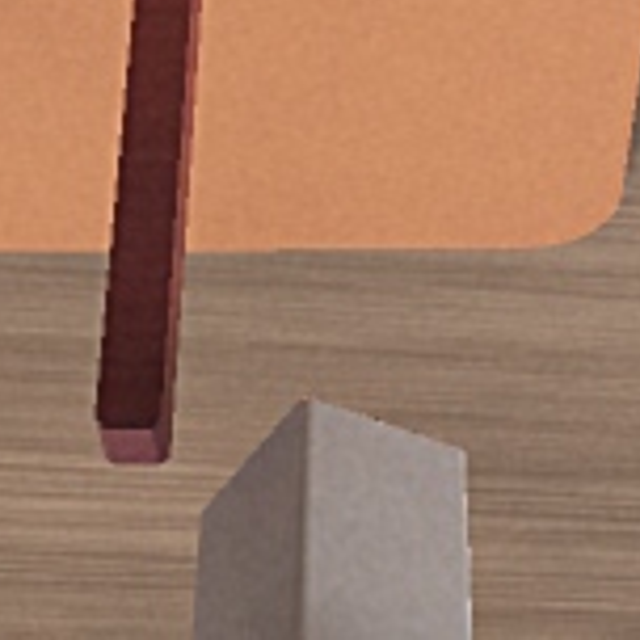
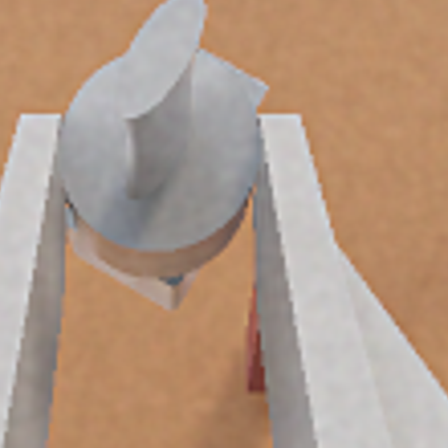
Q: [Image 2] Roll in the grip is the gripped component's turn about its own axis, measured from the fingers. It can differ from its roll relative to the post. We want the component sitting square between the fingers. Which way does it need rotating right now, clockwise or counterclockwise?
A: It needs rotating counterclockwise, by 30°.
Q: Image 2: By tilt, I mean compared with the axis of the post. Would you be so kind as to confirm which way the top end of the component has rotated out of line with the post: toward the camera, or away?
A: Toward
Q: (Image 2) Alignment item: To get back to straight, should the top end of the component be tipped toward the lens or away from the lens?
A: The top end should be tipped 13° away from the lens.
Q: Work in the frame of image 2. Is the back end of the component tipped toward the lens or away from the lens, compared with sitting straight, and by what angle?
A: Toward the lens, 13°
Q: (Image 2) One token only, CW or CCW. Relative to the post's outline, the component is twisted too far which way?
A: CW
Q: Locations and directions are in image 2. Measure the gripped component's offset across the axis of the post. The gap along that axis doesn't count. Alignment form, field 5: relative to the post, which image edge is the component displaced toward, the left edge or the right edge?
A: Left edge
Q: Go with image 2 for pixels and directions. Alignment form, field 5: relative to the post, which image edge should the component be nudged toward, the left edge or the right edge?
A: Right edge
